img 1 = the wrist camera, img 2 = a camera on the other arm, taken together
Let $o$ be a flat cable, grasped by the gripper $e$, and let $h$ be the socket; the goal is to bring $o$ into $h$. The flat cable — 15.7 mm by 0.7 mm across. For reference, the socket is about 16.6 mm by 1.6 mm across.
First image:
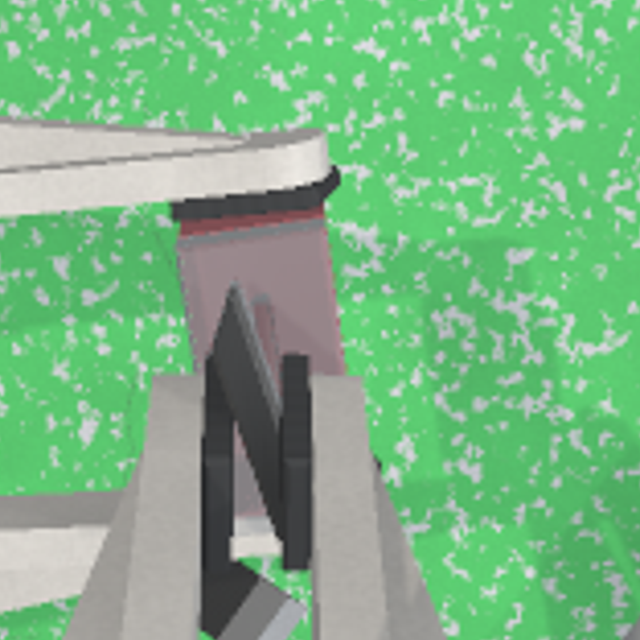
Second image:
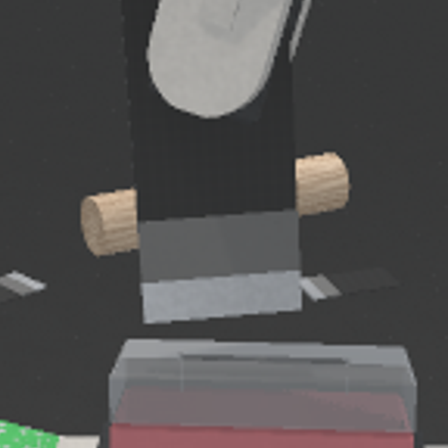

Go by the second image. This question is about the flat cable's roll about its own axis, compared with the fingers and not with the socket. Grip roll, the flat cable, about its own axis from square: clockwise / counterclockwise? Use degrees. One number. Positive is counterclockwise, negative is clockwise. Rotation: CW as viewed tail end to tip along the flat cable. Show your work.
Across its tip, its midline runs from (144, 322) to (301, 308)
Square in the fingers, that would run from (146, 316) to (301, 315)
So it's rolled about 20° counterclockwise
Final answer: 20

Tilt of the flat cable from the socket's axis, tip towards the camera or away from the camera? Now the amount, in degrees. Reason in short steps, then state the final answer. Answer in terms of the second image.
Tip at (223, 315)
10 mm back along its center line: (217, 215)
If it were straight, that would be at (225, 215)
The difference has a component of 0.2 px towards the camera
At about 1.58 px/mm, that's 0.2 / 1.58 = 0.1 mm
Its tail end leans asin(0.1 / 10) = 1° that way, so its tip points away from the camera
Final answer: 1° away

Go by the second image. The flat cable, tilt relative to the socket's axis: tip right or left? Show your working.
Tip at (223, 315)
10 mm back along its center line: (217, 215)
If it were straight, that would be at (225, 215)
The difference has a component of 7.7 px left
At about 10.28 px/mm, that's 7.7 / 10.28 = 0.7 mm
Its tail end leans asin(0.7 / 10) = 4° that way, so its tip points right
Final answer: Right

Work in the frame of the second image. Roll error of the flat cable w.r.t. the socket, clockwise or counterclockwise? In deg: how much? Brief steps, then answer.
Across its tip, its midline runs from (144, 322) to (301, 308)
Matched to the socket, that would run from (144, 319) to (302, 312)
So it's rolled about 11° counterclockwise
Final answer: 11° counterclockwise

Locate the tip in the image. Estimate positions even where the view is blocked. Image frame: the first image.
(262, 359)

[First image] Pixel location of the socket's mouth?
(272, 388)

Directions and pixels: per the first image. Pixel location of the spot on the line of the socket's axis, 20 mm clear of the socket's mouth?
(270, 455)

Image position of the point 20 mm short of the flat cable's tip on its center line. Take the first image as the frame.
(253, 409)

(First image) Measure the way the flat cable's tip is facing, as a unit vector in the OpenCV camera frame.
[0.01, -0.19, 0.98]

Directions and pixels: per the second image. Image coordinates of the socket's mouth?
(264, 359)

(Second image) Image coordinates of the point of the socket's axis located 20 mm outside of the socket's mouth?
(269, 157)

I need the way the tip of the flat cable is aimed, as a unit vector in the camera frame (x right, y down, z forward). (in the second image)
[0.05, 0.95, 0.30]

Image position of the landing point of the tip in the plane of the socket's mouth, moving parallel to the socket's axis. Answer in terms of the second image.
(222, 358)

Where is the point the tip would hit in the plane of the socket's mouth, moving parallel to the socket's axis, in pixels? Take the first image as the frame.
(263, 347)

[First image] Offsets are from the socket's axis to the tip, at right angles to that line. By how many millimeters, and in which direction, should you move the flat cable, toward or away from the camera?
4.1 mm away from the camera
